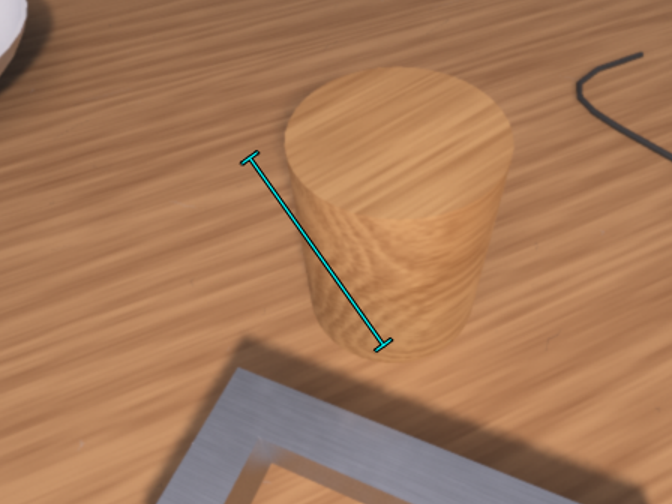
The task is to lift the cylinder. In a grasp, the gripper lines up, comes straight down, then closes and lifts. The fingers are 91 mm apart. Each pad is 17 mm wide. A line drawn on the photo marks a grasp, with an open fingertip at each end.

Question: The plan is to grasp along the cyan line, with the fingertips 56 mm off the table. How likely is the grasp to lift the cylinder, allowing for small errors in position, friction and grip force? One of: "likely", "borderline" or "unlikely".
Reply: unlikely
